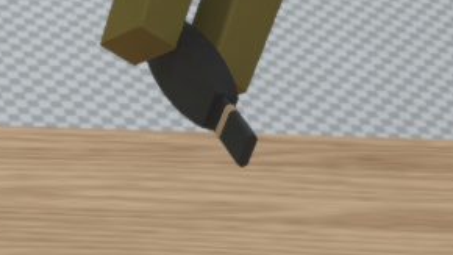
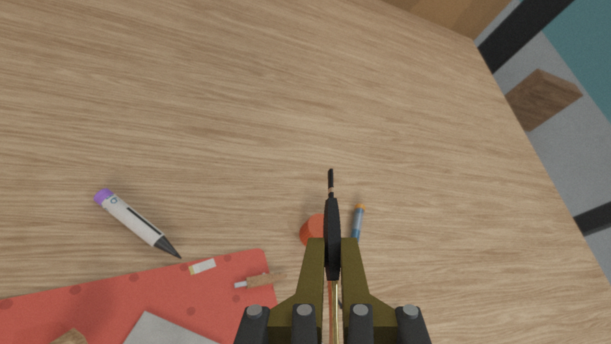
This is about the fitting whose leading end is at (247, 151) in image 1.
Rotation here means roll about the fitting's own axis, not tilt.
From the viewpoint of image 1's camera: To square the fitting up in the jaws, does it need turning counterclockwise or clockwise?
Clockwise
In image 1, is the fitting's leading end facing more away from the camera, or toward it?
Toward
